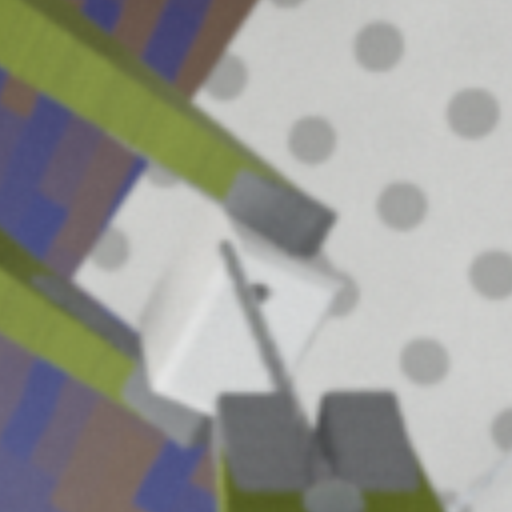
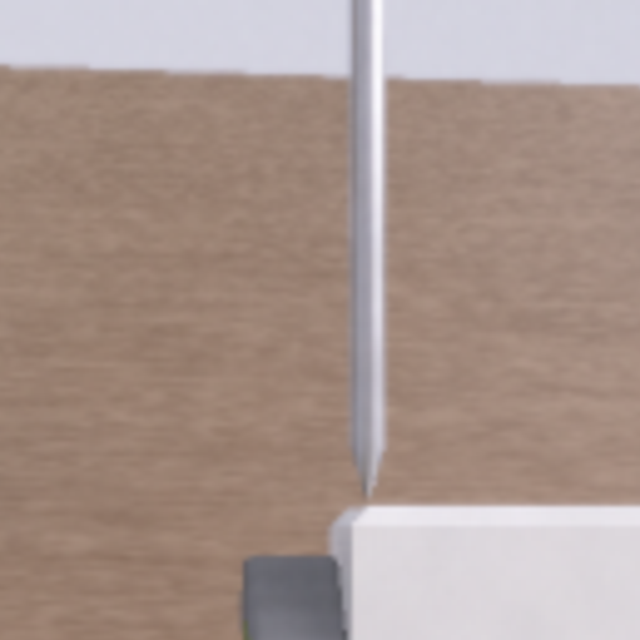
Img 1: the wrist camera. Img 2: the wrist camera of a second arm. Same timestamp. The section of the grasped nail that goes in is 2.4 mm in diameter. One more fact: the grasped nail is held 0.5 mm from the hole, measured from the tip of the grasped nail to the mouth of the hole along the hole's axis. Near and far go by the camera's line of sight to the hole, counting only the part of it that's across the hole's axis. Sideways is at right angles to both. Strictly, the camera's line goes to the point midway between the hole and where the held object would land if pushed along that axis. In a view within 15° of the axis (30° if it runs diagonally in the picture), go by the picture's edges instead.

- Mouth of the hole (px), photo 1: (259, 293)
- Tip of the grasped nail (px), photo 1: (222, 240)
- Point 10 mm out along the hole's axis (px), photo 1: (271, 320)
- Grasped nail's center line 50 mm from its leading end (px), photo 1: (286, 395)
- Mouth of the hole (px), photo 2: (417, 507)
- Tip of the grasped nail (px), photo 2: (367, 498)
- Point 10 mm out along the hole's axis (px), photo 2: (417, 371)
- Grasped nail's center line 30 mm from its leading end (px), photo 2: (368, 62)
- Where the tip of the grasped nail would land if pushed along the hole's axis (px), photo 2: (367, 505)
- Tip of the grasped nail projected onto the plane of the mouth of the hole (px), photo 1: (221, 239)
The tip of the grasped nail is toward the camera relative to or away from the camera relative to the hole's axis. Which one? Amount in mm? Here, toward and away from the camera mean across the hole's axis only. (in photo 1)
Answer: Toward, 9 mm
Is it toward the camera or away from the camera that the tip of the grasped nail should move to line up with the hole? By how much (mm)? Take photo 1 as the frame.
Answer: Away, 9 mm
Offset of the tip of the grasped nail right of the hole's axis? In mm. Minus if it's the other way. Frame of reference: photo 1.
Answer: -2
